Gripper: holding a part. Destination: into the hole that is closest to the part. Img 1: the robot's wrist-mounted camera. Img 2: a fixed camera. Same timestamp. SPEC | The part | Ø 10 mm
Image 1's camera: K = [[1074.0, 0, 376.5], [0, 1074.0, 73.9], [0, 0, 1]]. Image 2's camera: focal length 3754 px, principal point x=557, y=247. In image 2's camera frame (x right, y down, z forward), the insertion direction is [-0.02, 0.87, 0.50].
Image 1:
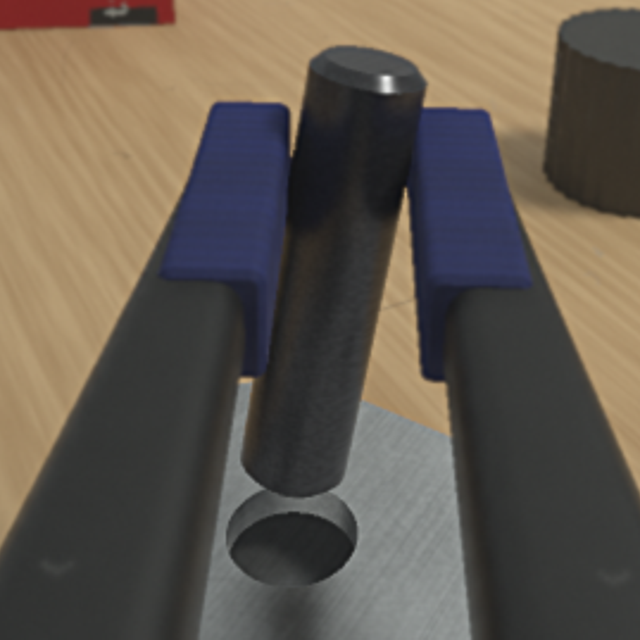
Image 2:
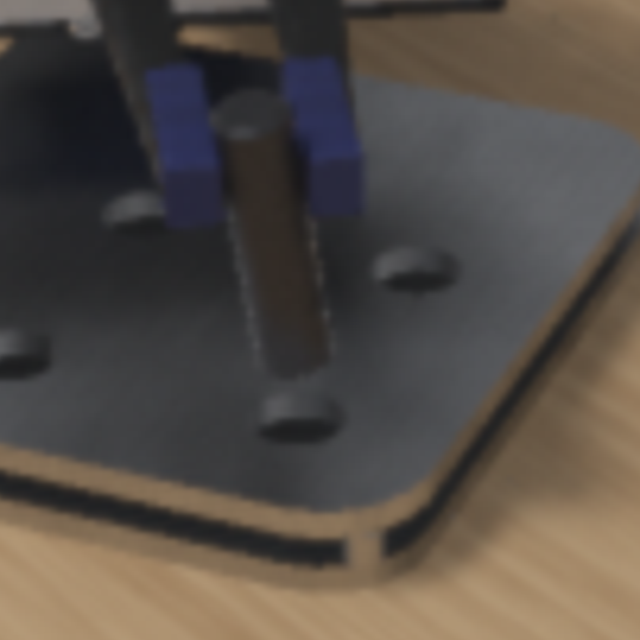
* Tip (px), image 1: x=291, y=469
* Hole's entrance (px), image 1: x=292, y=532
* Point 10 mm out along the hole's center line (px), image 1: x=292, y=451
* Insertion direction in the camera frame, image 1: [-0.04, 0.92, 0.39]
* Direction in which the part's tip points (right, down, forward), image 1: [-0.18, 0.94, 0.28]
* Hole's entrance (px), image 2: x=298, y=418
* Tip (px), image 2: x=297, y=360
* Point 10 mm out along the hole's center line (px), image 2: x=297, y=351
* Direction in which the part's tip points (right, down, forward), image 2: [0.11, 0.79, 0.61]
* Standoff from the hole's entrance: 8.3 mm
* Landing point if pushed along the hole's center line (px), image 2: x=298, y=415
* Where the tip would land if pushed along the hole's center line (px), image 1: x=291, y=536

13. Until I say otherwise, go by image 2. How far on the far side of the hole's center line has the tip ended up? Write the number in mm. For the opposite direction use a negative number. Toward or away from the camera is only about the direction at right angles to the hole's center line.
0.5

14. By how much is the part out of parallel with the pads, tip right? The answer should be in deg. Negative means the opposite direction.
9

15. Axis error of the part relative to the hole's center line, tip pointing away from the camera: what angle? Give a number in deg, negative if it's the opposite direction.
7

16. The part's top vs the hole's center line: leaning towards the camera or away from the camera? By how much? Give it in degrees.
Towards, 7°

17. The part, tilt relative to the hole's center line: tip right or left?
Right

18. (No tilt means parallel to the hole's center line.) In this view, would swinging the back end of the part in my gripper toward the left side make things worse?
Yes

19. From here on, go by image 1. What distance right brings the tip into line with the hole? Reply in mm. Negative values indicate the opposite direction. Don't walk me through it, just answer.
0.1
